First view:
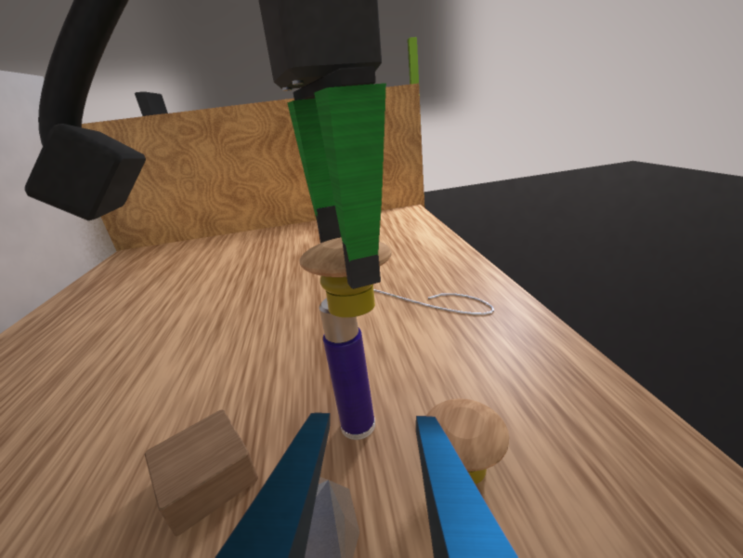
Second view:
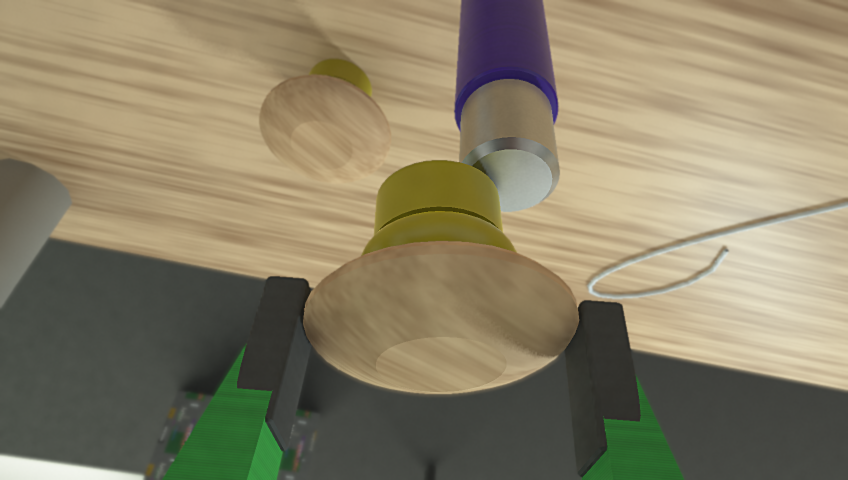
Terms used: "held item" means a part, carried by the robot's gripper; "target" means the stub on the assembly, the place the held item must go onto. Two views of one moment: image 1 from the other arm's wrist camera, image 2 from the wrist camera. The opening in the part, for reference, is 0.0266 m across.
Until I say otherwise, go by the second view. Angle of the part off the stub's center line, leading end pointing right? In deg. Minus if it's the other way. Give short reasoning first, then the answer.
Leading end at (437, 203)
30 mm back along its center line: (439, 306)
If it were straight, that would be at (429, 301)
The difference has a component of 9.7 px right
At about 4.56 px/mm, that's 9.7 / 4.56 = 2.1 mm
Its back end leans asin(2.1 / 30) = 4° that way, so its leading end points left
Answer: -4
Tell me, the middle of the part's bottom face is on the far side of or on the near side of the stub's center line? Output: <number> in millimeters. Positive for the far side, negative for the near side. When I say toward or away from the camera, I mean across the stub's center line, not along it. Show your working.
The second view: leading end at (437, 203), stub at (508, 182)
The first view: leading end at (351, 307), stub at (336, 301)
Let g be the gap along the axis, d the offset away from the second view's camera, and s the offset to the right in the second view
s ≈ -17.6 mm
In the second view it looks 4.2 mm out along the axis: 0.69 g + 0.72 d + 0.07 s = 4.2
In the first view it looks 9.5 mm across the axis (right is positive): 0.96 d - 0.26 s = 9.5
Solving: g = 2.5 mm, d = 5.1 mm
Answer: 5.1
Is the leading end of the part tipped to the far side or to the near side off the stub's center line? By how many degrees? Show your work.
If it were straight, the part would be seen about 46° from end-on
It's seen about 49° from end-on
Its back end leans 49 - 46 = 3° to the far side, so its leading end points to the near side
Answer: 3 deg to the near side
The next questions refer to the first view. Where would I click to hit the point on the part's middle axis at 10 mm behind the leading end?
(350, 293)
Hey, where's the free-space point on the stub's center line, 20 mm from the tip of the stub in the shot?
(331, 276)
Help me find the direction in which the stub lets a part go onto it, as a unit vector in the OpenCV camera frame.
[0.11, 0.89, 0.44]
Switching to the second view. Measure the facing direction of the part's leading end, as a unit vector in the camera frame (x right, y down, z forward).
[0.00, -0.80, 0.61]
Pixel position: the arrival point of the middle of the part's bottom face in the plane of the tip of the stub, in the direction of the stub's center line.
(438, 196)
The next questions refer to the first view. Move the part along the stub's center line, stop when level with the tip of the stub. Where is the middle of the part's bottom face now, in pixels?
(352, 310)
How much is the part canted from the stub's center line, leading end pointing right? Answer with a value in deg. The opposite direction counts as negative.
-2
